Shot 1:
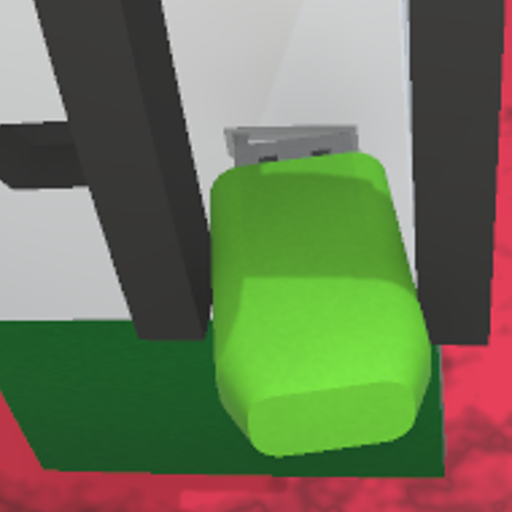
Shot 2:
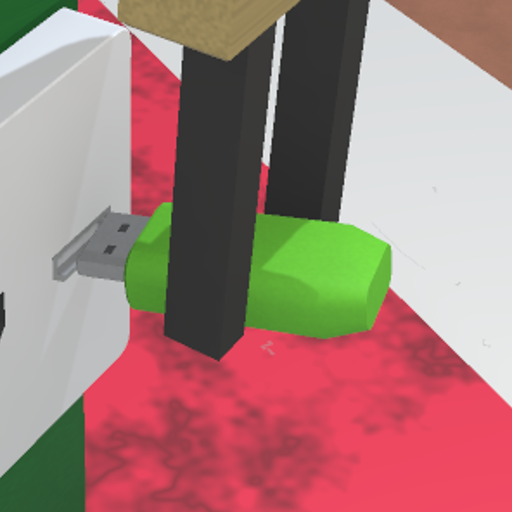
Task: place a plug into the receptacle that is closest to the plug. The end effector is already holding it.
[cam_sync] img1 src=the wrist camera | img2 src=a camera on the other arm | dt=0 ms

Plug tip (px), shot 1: (293, 153)
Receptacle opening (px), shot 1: (292, 148)
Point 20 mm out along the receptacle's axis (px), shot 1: (269, 265)
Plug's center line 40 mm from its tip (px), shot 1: (325, 380)
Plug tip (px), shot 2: (93, 246)
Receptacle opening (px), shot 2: (82, 247)
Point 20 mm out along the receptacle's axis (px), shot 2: (190, 293)
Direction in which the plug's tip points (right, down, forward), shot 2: [-0.87, -0.09, 0.48]
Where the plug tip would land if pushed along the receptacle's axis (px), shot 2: (83, 242)
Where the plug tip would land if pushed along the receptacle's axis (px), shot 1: (295, 143)
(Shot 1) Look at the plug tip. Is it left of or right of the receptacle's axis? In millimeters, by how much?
Right, 0.3 mm
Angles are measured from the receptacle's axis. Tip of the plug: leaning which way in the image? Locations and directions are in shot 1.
Left
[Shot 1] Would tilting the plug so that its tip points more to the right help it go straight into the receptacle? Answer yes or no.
yes
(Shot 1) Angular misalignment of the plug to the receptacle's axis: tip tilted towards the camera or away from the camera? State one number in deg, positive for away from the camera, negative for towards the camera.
11
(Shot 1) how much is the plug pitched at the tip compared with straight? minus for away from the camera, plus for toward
-11°
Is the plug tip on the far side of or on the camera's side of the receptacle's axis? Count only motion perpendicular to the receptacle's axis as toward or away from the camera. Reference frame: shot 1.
Camera's side
